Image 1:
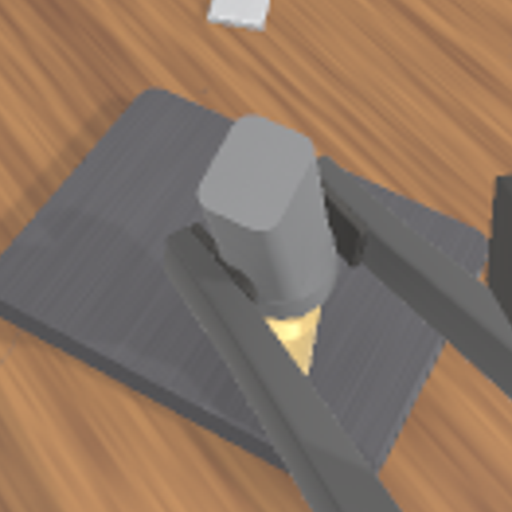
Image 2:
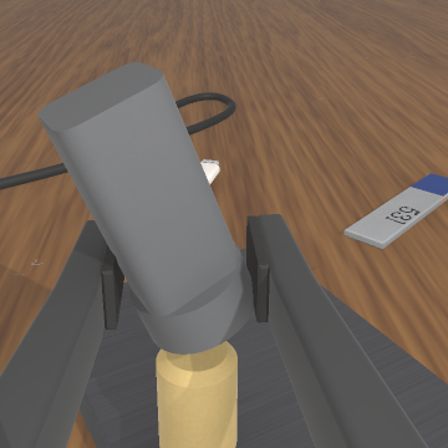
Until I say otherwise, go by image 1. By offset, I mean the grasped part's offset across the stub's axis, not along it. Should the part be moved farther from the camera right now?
No
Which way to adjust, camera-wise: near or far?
Near.
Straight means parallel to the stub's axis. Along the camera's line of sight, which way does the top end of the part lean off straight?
Toward the camera
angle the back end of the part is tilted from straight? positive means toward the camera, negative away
+19°
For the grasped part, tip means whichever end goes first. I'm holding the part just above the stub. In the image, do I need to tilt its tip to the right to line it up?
No
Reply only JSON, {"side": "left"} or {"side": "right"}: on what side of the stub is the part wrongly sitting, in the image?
{"side": "left"}
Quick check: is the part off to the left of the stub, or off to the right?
It's off to the left.
